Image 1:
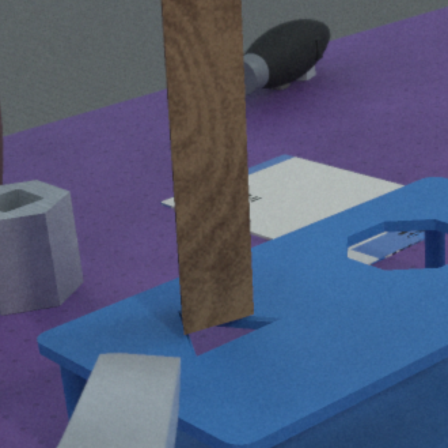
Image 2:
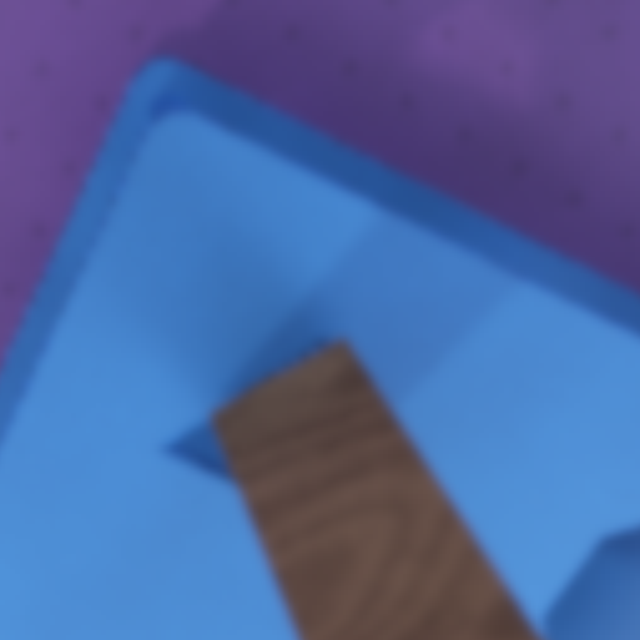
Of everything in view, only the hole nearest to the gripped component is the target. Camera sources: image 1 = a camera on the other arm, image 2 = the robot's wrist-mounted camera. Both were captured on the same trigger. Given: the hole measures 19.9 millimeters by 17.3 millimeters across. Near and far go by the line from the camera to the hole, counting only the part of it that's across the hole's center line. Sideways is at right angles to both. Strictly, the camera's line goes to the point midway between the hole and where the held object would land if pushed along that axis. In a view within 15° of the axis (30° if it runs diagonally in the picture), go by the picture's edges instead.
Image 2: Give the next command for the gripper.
Swing the gripped component's rear end 3 deg left and 2 deg toward the camera, pivoting on its tip. Turn it 6 deg counterclockwise, as seen from its rear end. Move the gripped component 3.3 mm left and 2.4 mm away from the camera. Then slide it straight in.
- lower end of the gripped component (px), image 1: (206, 317)
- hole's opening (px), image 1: (217, 328)
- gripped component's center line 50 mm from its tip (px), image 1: (191, 60)
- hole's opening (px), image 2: (269, 439)
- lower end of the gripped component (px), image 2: (292, 411)
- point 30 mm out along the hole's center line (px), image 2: (303, 551)
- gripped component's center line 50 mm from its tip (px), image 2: (401, 622)
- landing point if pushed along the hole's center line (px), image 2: (291, 408)
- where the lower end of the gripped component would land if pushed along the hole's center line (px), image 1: (206, 321)
